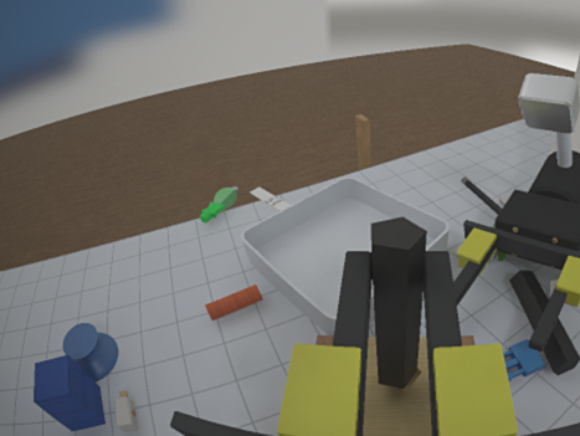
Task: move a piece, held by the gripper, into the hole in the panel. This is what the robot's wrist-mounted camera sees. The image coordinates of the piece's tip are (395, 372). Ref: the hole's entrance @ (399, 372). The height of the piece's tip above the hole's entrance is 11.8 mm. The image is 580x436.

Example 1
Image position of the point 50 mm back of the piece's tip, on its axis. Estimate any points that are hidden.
(395, 311)
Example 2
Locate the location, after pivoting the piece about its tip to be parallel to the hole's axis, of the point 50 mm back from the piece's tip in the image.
(394, 320)
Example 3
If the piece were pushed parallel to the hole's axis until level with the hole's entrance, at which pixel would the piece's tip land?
(395, 382)
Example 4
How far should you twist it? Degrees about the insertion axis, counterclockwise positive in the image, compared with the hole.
-4
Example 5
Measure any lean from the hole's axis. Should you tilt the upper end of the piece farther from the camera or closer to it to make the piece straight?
closer
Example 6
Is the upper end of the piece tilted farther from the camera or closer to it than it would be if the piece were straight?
farther
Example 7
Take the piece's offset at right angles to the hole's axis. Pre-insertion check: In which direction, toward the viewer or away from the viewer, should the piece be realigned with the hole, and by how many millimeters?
Away from the viewer, 6.4 mm
